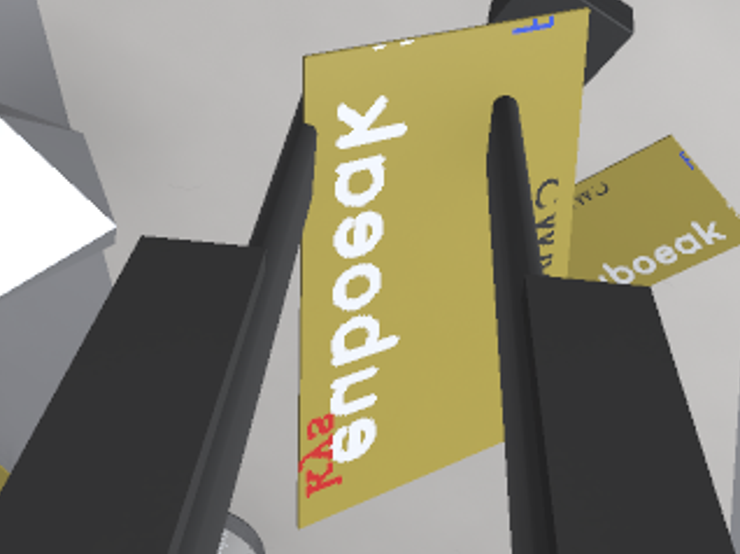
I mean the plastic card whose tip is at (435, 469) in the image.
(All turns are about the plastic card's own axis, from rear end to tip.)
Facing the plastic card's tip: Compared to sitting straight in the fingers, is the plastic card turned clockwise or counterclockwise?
Clockwise

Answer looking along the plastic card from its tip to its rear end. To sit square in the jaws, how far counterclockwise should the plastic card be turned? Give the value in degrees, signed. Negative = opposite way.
+31
